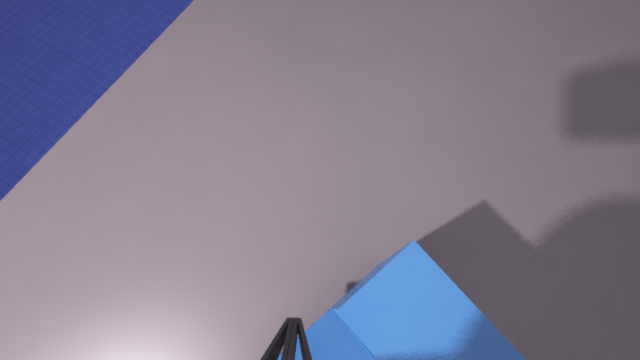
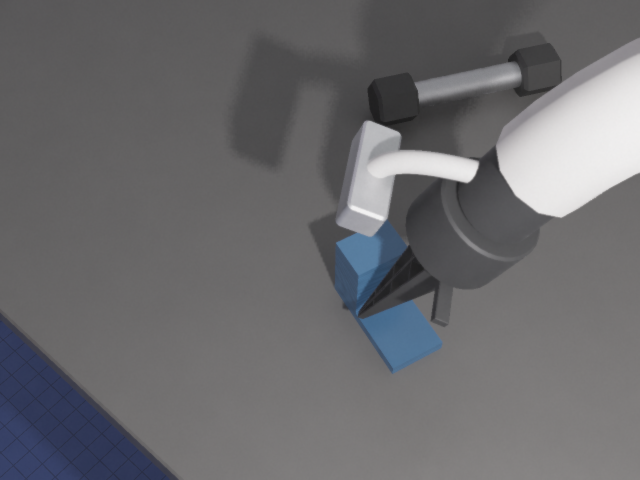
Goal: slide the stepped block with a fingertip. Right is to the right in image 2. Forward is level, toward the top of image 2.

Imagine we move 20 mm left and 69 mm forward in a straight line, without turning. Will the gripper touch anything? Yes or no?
Yes
